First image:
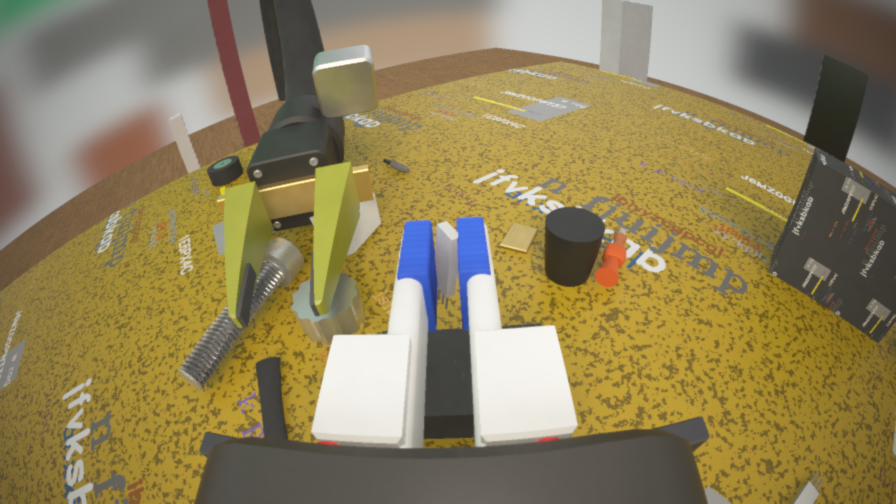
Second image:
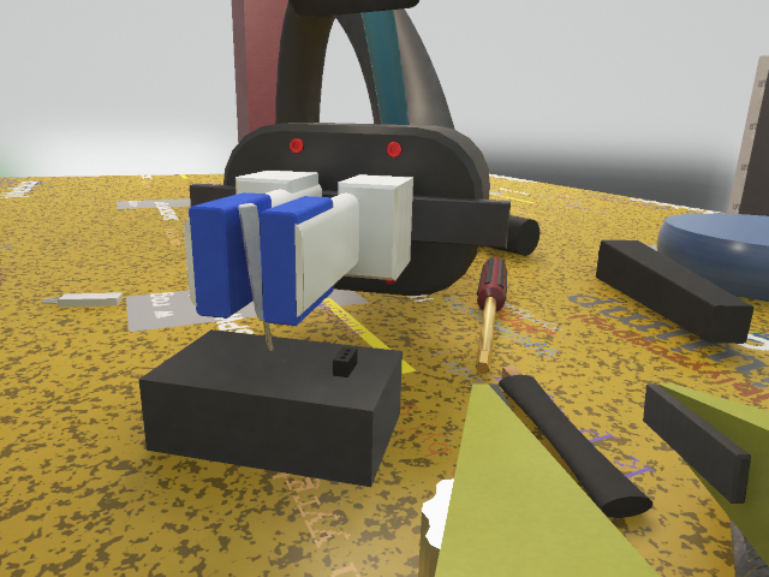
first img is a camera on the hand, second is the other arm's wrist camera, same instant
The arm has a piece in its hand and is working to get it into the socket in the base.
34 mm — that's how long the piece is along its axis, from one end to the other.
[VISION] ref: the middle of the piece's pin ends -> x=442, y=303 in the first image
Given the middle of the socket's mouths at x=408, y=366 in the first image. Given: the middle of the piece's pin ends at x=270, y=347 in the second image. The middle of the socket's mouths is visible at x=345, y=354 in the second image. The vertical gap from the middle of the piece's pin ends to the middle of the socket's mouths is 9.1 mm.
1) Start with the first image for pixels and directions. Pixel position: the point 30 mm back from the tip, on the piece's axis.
x=448, y=239
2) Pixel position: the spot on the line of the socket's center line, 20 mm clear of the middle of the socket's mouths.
x=398, y=331
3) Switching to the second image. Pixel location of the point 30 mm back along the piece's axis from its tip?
x=249, y=221
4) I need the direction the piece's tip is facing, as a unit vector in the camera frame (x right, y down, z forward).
[0.11, 0.97, 0.24]
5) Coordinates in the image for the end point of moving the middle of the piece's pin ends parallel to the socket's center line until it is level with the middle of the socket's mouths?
x=271, y=382
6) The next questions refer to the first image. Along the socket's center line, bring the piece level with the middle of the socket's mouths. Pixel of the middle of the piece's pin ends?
x=444, y=319
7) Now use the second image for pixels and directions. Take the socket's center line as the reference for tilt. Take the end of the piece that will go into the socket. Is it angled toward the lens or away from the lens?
Toward the lens
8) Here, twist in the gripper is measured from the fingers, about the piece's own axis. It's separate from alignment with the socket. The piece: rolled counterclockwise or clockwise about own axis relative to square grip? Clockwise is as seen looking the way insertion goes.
Counterclockwise
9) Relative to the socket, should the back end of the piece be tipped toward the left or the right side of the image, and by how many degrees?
Toward the right side, 7.1 degrees
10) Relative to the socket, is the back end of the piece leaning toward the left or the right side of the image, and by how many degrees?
Toward the left side, 7.1 degrees
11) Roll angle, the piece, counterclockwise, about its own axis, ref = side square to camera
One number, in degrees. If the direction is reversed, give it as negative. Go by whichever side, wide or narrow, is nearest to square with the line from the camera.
4.3
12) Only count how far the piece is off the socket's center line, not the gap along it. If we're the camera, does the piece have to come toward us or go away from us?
away from us
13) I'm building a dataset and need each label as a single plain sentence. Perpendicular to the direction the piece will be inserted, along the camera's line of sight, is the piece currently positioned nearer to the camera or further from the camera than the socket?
It is positioned nearer to the camera.
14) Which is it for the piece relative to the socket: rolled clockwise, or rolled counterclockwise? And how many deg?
Counterclockwise, 31.3°
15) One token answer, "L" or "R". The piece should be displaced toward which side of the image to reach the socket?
R
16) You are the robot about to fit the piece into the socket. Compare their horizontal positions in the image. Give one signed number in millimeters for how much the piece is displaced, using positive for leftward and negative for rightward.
+18.9 mm
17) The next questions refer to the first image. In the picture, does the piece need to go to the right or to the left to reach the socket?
It needs to go to the left.
